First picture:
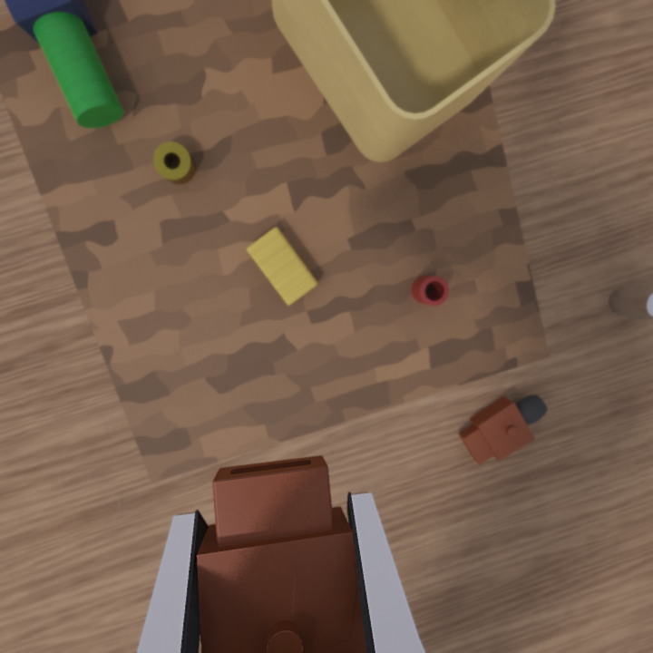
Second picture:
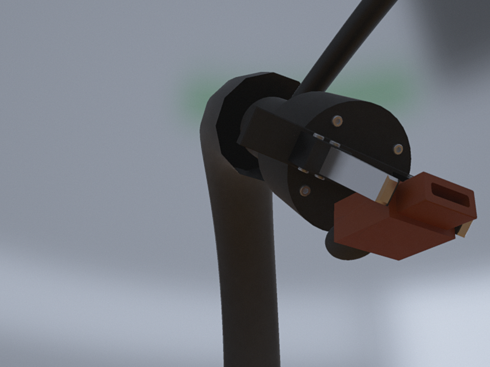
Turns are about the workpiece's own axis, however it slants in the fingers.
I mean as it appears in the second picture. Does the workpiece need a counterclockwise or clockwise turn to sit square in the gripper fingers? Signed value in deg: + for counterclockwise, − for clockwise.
-4
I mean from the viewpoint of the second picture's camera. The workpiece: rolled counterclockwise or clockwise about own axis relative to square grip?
Counterclockwise
